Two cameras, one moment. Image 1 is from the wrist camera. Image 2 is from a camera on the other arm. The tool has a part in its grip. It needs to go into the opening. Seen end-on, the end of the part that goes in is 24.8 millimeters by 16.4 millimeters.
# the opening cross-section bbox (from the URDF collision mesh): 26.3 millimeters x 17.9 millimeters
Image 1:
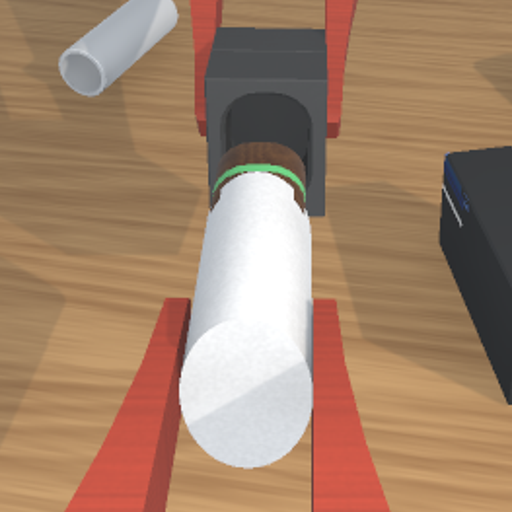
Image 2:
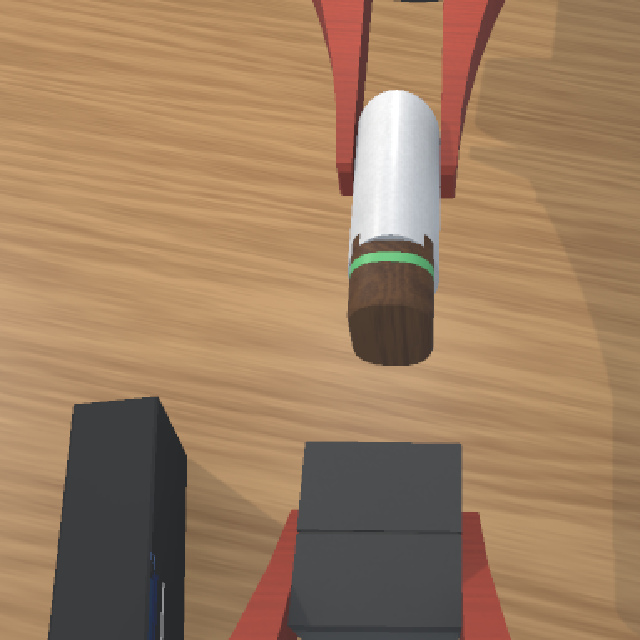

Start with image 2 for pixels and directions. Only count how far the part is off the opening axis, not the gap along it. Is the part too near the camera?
Yes
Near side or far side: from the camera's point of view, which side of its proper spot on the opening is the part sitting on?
Near side
